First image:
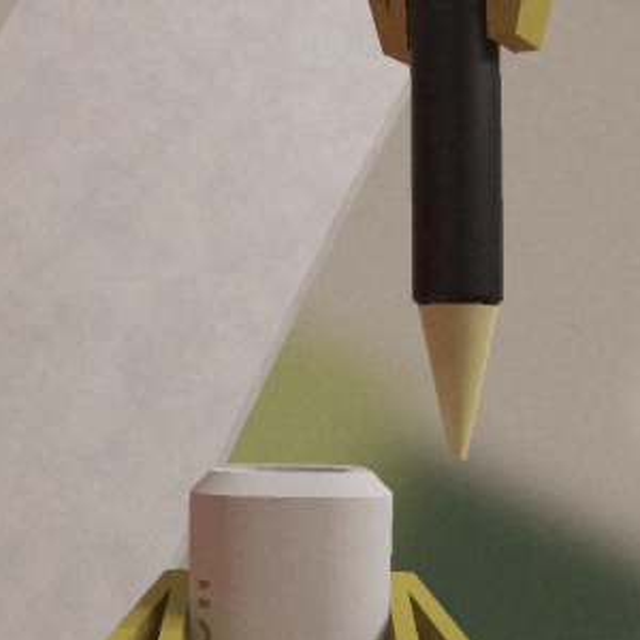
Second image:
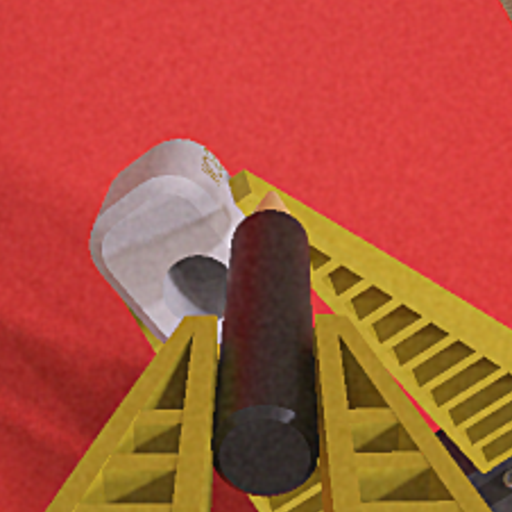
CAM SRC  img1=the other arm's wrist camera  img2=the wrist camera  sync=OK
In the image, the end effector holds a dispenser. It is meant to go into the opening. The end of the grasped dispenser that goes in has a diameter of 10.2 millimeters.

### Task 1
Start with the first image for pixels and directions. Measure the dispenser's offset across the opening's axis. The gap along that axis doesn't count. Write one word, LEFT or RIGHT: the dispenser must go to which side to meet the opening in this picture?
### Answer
LEFT

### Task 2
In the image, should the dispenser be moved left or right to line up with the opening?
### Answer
Left

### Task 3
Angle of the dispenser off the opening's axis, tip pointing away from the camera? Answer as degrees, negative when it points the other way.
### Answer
1

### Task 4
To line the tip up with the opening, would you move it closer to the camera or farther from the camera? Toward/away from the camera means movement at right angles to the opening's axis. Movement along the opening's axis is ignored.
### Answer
closer

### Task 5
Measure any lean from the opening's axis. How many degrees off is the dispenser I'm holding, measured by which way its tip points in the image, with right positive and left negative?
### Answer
2°
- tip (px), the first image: (457, 459)
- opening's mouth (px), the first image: (297, 469)
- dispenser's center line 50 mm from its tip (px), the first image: (455, 79)
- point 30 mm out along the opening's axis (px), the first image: (303, 222)
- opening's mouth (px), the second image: (199, 290)
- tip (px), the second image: (271, 196)
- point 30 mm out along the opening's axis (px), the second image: (188, 371)
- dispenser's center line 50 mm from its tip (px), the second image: (267, 339)
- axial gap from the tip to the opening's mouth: 1.5 mm
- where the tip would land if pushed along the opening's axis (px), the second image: (271, 193)
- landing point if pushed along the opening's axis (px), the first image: (457, 471)
